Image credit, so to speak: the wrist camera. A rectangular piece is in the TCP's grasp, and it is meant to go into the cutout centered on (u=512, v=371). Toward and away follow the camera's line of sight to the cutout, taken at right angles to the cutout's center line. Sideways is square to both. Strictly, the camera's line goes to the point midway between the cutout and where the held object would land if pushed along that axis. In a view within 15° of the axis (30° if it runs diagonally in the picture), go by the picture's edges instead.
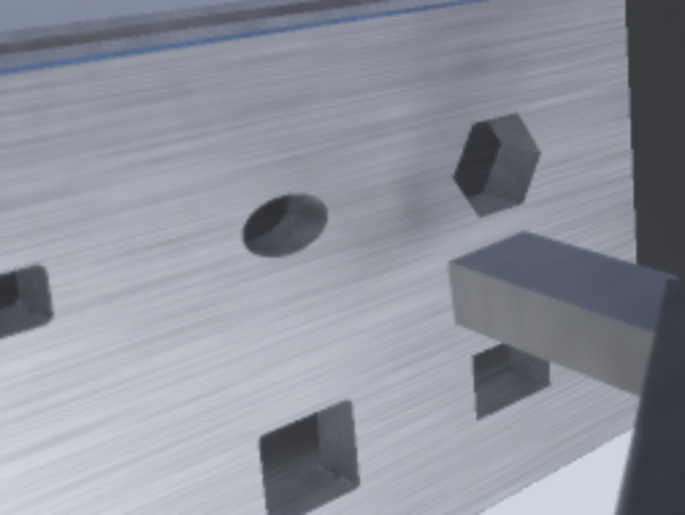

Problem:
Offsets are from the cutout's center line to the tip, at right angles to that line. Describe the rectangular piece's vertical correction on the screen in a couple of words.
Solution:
Move it down
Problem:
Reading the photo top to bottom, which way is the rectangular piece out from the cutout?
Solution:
Toward the top
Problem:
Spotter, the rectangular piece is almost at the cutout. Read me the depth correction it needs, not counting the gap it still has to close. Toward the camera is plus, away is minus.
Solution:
-17.3 mm
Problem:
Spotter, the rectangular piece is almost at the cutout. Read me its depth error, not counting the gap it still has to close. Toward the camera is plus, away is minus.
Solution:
+17.3 mm
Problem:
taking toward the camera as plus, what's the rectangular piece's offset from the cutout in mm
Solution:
+17.3 mm
